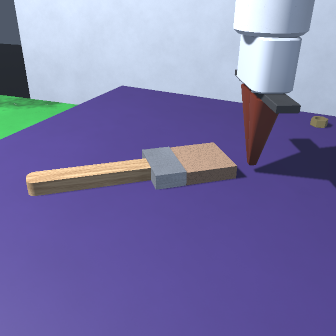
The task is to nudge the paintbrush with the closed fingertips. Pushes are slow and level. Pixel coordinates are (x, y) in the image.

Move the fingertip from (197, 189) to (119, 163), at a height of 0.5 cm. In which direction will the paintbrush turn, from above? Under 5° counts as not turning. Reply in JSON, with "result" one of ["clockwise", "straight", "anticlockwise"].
{"result": "clockwise"}
